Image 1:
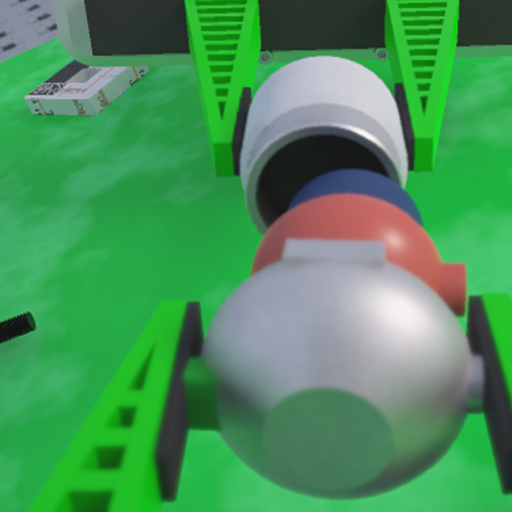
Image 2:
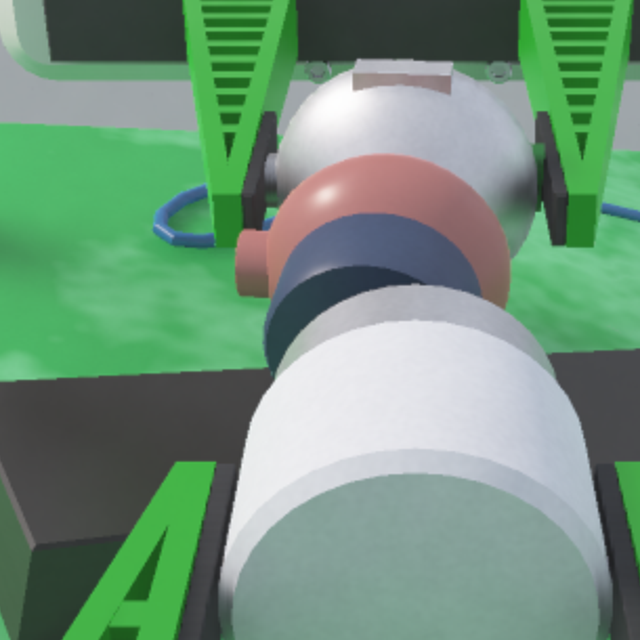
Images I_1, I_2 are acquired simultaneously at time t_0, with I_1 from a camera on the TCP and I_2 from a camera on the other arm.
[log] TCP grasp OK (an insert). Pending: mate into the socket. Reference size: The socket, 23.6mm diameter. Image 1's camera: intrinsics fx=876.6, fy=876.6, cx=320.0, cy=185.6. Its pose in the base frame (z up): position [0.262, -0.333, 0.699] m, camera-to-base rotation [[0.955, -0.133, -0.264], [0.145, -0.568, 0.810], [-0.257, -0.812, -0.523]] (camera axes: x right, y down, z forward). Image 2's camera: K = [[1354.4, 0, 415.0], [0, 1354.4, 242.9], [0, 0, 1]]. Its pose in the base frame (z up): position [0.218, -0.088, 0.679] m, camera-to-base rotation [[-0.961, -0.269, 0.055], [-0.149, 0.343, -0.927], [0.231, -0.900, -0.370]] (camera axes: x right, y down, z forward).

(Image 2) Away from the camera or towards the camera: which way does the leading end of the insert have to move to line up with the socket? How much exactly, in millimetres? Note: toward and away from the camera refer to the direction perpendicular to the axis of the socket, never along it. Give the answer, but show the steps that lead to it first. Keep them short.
Image 2: tip at (368, 355), socket at (415, 409)
Image 1: tip at (354, 229), socket at (324, 196)
Let g be the gap along the axis, d the offset away from image 2's camera, and s the offset to the right in image 2
s ≈ -5.0 mm
In image 2 it looks 5.8 mm out along the axis: 0.55 g - 0.83 d - 0.03 s = 5.8
In image 1 it looks 5.6 mm out along the axis: 0.49 g + 0.87 d + 0.04 s = 5.6
Solving: g = 11.0 mm, d = 0.5 mm
Final answer: towards, 0.5 mm
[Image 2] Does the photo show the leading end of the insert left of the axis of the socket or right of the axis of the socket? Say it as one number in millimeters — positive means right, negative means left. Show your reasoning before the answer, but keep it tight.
Tip at (368, 355), socket at (415, 409)
Gap along the axis ≈ 11.0 mm
Pushed straight in, it lands at (365, 412)
Its miss has a component of 50.2 px left
Scale that way ≈ 10.09 px/mm
Offset = 50.2 / 10.09 = 5.0 mm
Final answer: -5.0
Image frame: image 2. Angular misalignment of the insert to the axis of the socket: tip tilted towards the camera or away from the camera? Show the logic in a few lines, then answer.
Tip at (368, 355)
50 mm back along its center line: (413, 152)
If it were straight, that would be at (379, 168)
The difference has a component of 17.4 px towards the camera
At about 6.63 px/mm, that's 17.4 / 6.63 = 2.6 mm
Its tail end leans asin(2.6 / 50) = 3° that way, so its tip points away from the camera
Final answer: away
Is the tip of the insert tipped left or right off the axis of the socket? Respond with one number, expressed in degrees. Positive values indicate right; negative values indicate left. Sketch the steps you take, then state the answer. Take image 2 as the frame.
Tip at (368, 355)
50 mm back along its center line: (413, 152)
If it were straight, that would be at (379, 168)
The difference has a component of 33.1 px right
At about 7.2 px/mm, that's 33.1 / 7.2 = 4.6 mm
Its tail end leans asin(4.6 / 50) = 5° that way, so its tip points left
Final answer: -5
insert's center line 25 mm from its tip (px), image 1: (343, 313)
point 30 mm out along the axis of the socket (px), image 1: (324, 294)
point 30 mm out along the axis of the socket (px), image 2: (415, 269)
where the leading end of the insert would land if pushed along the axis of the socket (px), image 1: (351, 197)
